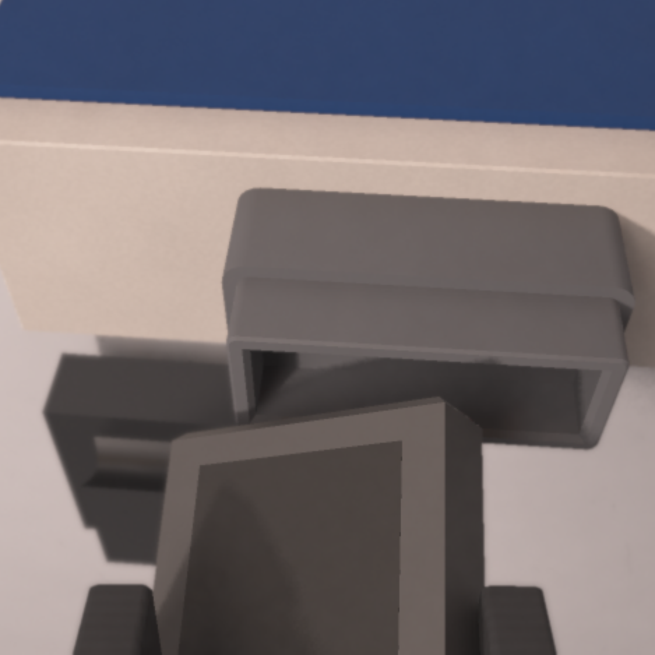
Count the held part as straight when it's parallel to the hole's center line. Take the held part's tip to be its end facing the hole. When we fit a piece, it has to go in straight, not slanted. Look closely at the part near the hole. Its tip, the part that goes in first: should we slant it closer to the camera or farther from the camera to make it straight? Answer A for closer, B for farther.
B

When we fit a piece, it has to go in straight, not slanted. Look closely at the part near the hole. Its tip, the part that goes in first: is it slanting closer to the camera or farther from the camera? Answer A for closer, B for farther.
A

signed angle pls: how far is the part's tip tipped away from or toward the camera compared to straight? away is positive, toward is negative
-16°

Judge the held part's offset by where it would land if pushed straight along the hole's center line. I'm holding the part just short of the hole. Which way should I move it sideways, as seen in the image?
Right.
